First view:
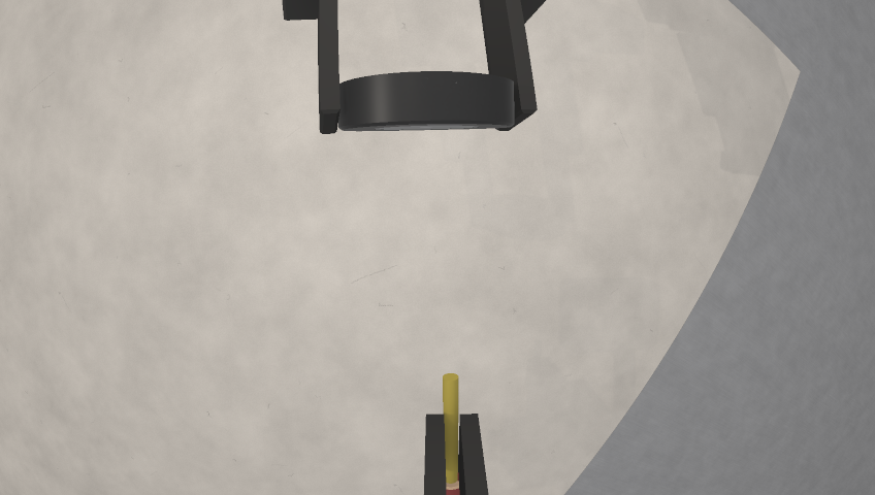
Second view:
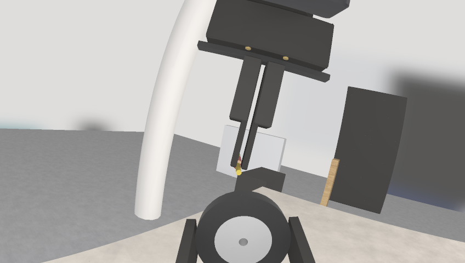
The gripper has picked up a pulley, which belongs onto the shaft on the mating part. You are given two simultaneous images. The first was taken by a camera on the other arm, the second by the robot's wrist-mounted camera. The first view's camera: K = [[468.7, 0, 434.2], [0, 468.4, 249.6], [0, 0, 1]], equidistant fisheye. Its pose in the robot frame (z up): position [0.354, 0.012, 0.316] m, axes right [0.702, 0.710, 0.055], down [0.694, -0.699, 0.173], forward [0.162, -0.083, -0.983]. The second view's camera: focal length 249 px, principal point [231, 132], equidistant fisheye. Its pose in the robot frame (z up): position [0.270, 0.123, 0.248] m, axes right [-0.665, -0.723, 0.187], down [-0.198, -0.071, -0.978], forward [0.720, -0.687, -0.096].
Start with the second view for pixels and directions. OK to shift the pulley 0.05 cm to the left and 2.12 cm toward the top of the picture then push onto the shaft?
Yes. It's already straight, so go ahead.
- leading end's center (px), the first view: [426, 127]
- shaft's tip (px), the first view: [450, 376]
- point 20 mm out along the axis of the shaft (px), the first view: [450, 309]
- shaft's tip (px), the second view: [238, 172]
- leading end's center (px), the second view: [242, 232]
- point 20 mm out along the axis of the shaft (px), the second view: [239, 177]
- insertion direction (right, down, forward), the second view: [0.01, -0.04, 1.00]
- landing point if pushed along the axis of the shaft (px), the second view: [239, 197]
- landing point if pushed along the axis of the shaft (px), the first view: [430, 346]
